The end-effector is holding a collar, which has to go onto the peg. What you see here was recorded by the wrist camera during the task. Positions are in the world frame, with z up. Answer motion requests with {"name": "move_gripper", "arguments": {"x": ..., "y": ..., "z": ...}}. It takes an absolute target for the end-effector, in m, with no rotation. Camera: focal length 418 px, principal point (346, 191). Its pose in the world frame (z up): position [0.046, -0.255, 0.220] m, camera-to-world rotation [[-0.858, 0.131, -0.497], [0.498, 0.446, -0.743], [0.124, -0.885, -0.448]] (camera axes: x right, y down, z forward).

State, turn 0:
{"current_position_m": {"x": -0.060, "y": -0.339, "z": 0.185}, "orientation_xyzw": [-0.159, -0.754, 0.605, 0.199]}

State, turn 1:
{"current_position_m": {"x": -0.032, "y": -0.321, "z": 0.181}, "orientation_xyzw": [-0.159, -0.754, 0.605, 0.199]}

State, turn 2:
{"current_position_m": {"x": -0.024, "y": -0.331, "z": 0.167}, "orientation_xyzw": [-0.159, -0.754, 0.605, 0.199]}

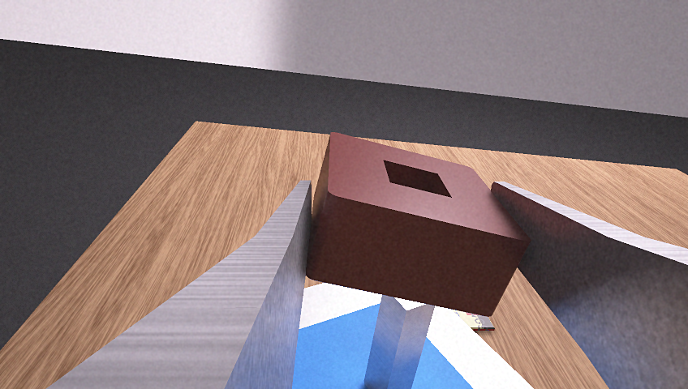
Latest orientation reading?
[-0.159, -0.754, 0.605, 0.199]
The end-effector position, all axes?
{"x": -0.024, "y": -0.331, "z": 0.167}
